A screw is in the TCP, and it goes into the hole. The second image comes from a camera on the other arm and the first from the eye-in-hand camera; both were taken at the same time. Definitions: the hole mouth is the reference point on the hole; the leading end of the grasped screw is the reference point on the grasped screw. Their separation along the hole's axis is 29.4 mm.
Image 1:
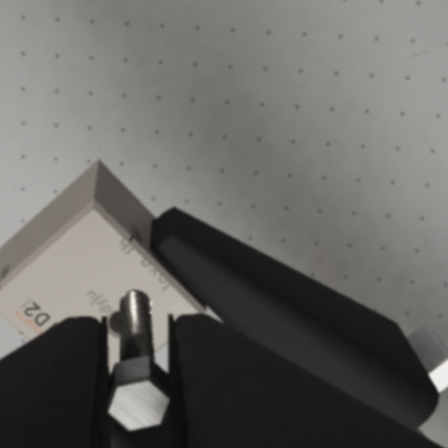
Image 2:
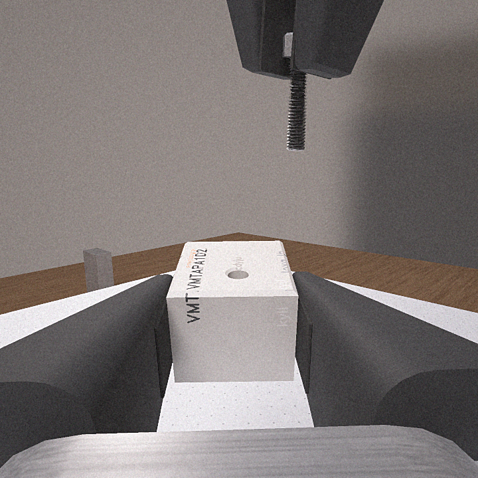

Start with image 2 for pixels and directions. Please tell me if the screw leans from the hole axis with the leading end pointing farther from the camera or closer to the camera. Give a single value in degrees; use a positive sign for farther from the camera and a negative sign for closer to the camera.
1
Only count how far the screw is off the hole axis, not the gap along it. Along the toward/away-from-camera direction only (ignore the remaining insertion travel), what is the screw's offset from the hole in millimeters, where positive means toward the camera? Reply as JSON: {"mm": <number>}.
{"mm": -14.5}
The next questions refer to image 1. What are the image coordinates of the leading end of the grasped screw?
(135, 302)
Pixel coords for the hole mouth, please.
(122, 324)
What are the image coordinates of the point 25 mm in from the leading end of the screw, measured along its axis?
(138, 397)
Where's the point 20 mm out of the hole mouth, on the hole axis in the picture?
(121, 378)
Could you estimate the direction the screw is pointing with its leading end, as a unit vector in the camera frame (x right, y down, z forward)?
[-0.06, -0.44, 0.90]
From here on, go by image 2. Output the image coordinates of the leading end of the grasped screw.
(295, 149)
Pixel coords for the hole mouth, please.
(238, 272)
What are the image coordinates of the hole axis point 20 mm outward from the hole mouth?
(237, 198)
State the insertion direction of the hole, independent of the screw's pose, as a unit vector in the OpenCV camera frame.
[0.01, 0.93, 0.37]
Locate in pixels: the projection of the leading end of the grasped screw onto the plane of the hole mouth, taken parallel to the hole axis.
(291, 251)
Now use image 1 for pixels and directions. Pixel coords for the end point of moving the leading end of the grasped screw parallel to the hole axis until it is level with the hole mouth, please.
(134, 231)
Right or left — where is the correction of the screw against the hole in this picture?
Left
